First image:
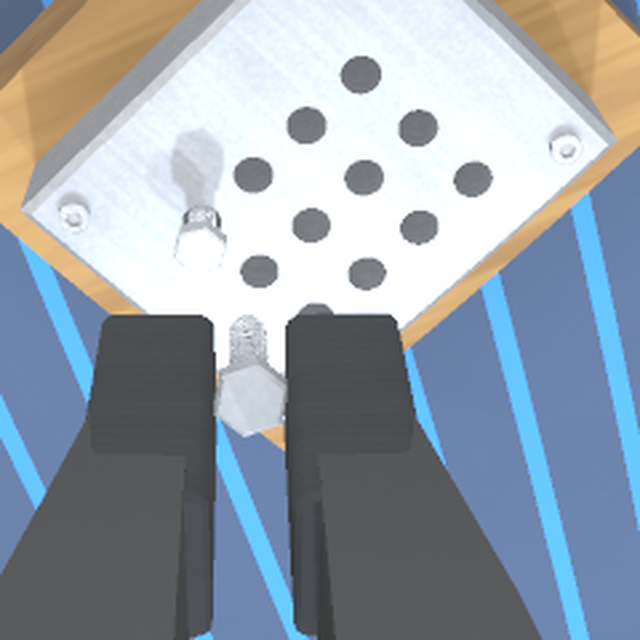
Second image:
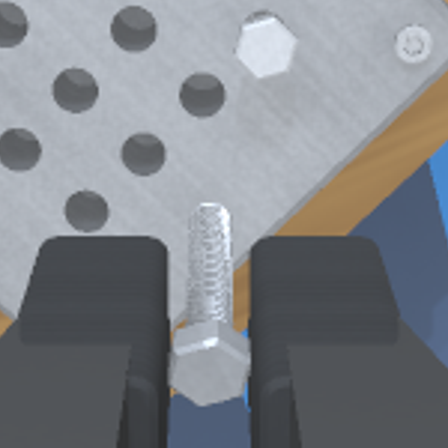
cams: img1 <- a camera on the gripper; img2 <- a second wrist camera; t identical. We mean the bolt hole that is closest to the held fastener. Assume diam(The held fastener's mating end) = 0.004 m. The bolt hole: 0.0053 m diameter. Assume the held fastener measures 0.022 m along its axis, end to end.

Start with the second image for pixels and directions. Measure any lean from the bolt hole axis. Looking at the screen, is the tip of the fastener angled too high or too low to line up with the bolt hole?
Too high
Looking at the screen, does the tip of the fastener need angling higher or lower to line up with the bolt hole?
Lower
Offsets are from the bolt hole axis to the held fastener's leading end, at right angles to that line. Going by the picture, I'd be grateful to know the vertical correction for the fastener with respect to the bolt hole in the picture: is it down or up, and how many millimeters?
Up, 1 mm
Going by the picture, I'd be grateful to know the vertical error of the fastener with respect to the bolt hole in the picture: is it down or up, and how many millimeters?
Down, 1 mm
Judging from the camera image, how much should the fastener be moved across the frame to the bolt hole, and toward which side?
1 mm toward the left
